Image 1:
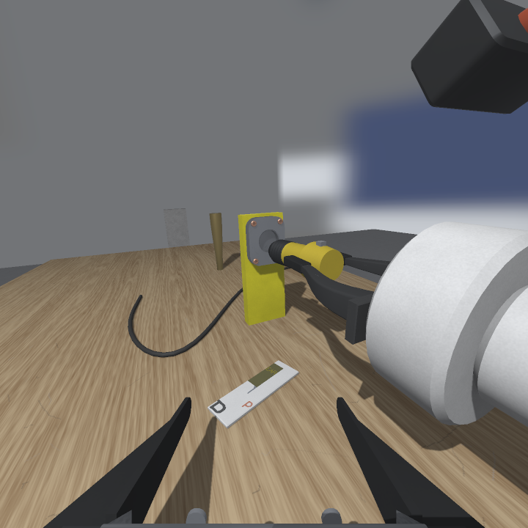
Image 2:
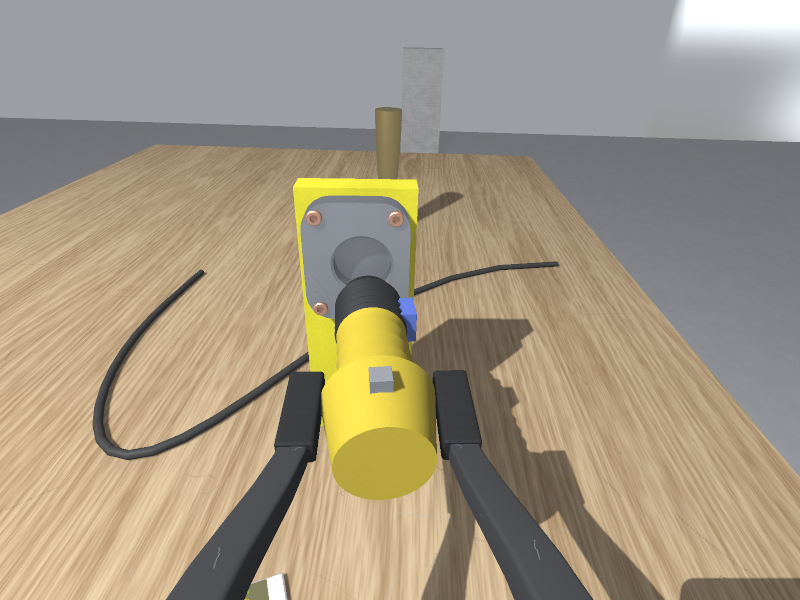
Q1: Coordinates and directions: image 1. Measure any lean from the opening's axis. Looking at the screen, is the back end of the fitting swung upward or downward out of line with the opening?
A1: upward
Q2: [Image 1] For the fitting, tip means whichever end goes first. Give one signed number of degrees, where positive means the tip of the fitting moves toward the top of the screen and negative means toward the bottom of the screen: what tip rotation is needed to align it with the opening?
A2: 2
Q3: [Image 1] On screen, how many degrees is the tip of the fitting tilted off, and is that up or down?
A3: 2°, down
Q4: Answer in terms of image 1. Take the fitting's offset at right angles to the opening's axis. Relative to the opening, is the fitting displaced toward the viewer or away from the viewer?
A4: Away from the viewer
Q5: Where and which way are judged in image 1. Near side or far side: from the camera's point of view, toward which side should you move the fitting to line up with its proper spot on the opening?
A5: Near side
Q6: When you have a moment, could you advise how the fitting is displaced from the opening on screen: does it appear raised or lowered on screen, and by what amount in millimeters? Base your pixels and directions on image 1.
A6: Lowered, 7 mm
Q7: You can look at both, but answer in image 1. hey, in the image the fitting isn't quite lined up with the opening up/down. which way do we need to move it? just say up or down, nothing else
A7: up
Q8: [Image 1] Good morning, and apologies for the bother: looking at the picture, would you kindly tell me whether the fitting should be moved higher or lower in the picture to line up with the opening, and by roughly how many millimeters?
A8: Higher, by 7 mm
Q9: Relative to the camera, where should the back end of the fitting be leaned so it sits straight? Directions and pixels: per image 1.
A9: Toward the camera
